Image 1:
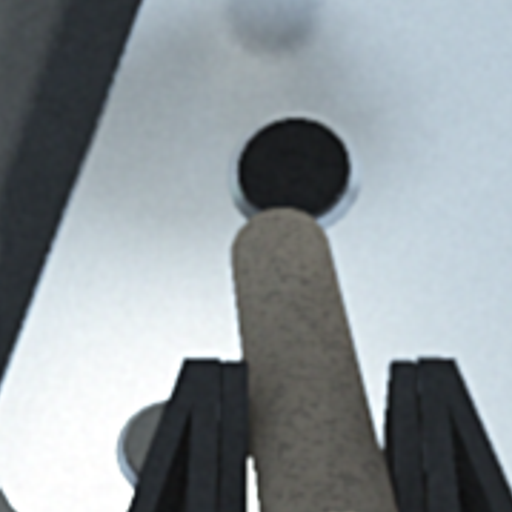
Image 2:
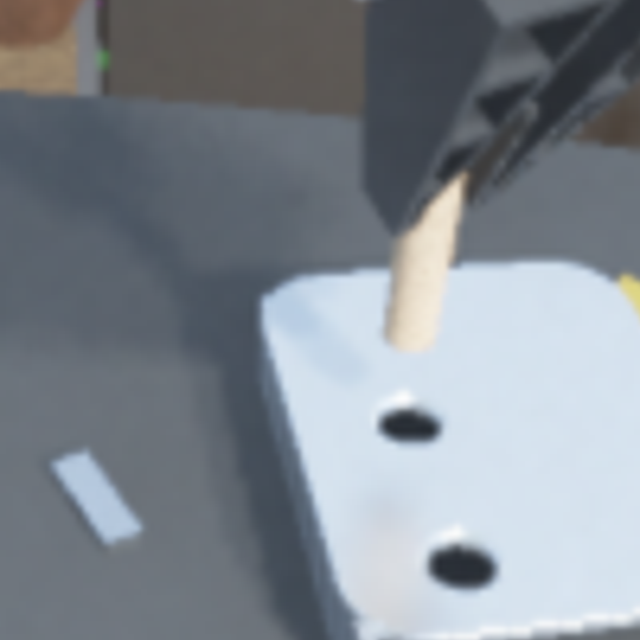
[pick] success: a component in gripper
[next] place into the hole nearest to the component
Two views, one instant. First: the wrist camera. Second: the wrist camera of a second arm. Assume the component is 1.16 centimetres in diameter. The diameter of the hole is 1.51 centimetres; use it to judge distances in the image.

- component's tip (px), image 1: (280, 254)
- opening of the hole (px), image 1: (294, 175)
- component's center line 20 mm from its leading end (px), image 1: (295, 339)
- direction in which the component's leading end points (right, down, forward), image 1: [-0.02, -0.42, 0.91]
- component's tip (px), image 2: (408, 335)
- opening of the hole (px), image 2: (410, 420)
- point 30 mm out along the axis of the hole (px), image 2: (424, 311)
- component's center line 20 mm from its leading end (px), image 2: (420, 259)
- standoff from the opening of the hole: 25.1 mm
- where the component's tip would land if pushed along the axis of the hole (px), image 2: (397, 425)
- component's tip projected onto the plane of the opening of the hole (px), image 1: (267, 177)

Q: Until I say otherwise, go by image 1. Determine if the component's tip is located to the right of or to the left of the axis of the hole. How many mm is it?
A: left, 3.6 mm

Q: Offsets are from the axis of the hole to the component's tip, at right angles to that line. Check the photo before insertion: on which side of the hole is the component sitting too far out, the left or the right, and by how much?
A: The left, 3.6 mm

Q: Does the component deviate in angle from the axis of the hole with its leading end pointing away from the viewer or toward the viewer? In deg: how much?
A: toward, 2.2°

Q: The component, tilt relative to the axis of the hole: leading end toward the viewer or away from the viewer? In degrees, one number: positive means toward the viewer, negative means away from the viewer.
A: 2.2
